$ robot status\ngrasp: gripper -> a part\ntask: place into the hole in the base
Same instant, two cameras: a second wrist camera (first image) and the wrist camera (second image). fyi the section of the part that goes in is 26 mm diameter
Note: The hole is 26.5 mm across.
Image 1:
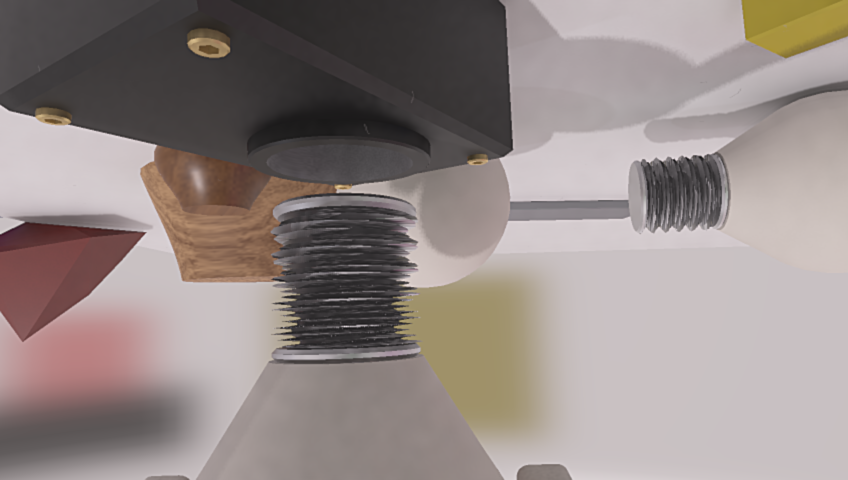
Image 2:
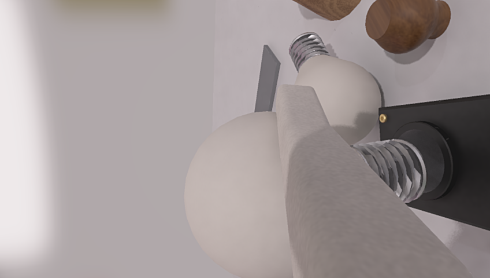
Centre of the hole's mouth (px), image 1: [341, 165]
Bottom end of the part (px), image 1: [346, 208]
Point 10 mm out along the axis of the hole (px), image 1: [342, 218]
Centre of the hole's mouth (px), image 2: [416, 160]
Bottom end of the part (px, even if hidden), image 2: [402, 169]
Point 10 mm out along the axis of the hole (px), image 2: [396, 163]
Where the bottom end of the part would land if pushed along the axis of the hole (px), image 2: [420, 167]
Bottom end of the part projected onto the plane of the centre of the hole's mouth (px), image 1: [345, 161]
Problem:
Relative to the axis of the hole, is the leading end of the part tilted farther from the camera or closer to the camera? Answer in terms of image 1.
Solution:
Farther
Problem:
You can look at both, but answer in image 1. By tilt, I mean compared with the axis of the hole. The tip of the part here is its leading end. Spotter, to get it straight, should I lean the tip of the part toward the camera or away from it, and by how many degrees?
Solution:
Toward the camera, 2.3°
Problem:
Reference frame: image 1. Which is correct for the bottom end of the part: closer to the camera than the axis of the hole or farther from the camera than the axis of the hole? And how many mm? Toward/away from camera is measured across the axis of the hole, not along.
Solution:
3 mm closer
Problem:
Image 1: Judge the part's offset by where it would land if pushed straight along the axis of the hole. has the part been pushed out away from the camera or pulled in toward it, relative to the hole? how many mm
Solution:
pulled in toward the camera, 3 mm
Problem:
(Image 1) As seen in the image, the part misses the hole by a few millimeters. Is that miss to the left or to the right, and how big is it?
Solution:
To the right, 1 mm
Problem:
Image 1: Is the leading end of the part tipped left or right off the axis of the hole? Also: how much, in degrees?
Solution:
0.4 deg right
